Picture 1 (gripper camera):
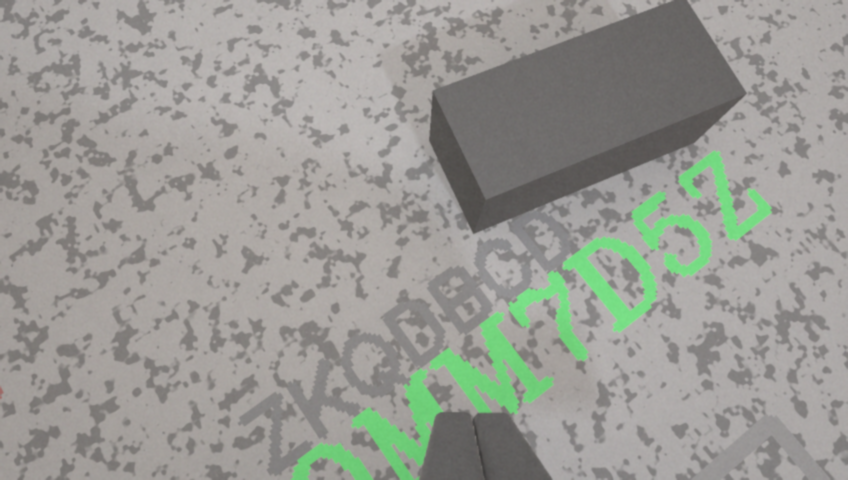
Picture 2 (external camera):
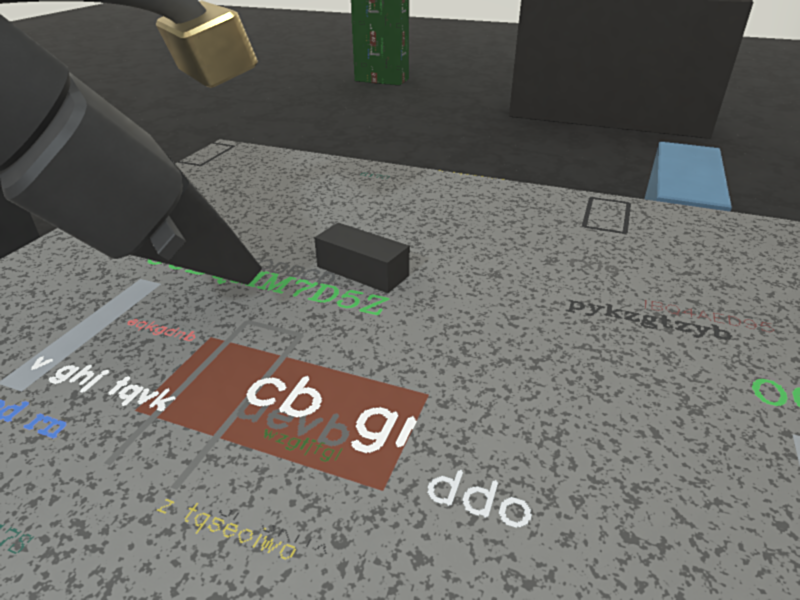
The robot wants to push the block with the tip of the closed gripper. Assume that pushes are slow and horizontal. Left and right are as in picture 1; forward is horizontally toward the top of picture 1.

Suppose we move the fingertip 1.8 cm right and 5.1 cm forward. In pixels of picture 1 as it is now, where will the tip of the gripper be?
(562, 153)

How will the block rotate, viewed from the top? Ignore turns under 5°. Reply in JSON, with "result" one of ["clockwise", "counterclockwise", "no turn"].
{"result": "clockwise"}
